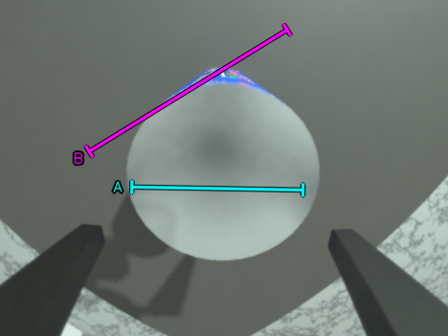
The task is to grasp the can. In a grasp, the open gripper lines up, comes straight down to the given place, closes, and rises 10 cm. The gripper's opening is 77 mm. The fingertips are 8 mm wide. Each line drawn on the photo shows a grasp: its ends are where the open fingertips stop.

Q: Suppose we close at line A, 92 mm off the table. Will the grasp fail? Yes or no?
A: Yes
